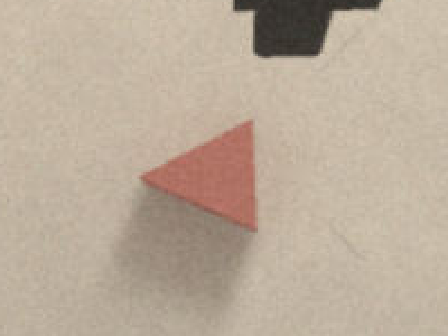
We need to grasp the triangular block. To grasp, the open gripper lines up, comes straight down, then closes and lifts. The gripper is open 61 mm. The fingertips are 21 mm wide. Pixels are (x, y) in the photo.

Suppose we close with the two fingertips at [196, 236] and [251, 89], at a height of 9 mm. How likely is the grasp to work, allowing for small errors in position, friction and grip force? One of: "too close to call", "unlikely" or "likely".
likely
